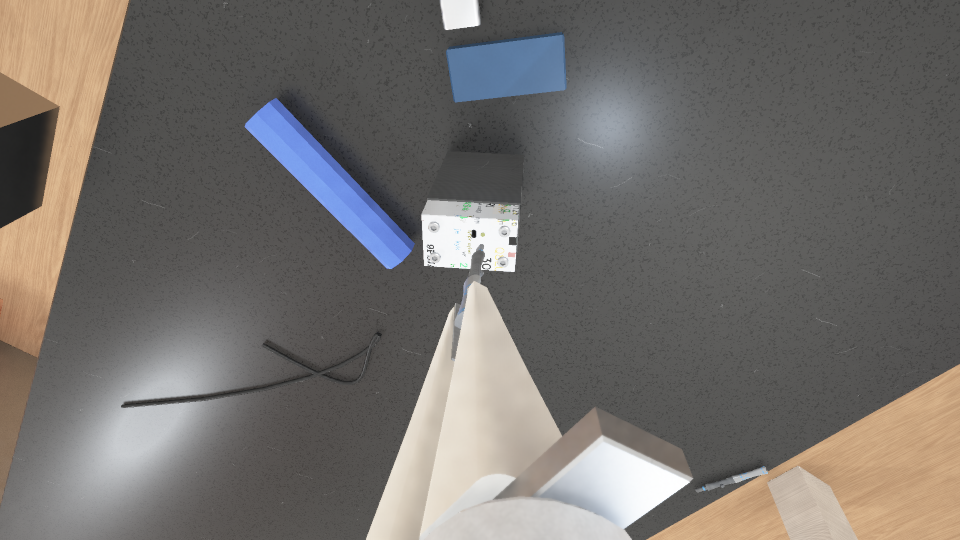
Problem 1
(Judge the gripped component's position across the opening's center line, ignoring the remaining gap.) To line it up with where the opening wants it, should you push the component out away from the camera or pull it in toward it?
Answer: Push out
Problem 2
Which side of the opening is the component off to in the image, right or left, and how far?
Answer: Right, 3.9 mm
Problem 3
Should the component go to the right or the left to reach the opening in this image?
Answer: The left
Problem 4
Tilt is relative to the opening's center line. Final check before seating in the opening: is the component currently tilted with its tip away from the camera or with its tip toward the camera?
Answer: It is tilted with its tip 7° away from the camera.
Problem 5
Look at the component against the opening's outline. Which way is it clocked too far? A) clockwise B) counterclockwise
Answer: A
